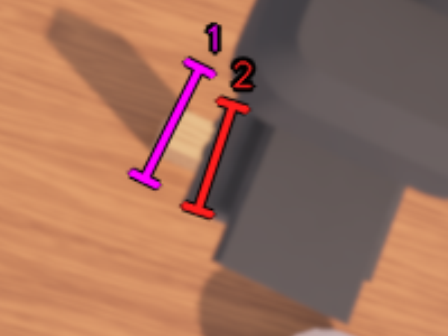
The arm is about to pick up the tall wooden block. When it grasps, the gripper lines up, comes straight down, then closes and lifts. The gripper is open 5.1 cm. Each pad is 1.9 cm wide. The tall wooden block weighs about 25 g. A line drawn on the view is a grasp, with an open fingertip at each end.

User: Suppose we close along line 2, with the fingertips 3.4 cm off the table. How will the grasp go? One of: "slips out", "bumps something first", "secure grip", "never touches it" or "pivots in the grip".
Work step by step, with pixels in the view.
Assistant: Open fingertips: (197, 210) and (232, 105)
Way in: clear.
The fingers overlap it by 3.7 cm from their tips.
Width at the pads: 1.6 cm
Once gripped, the pads press on it head-on.
Weight: about 25 g
Center of mass: (197, 147), 1.1 cm horizontally from the middle of where it's gripped
The pads can hold that.
Answer: secure grip
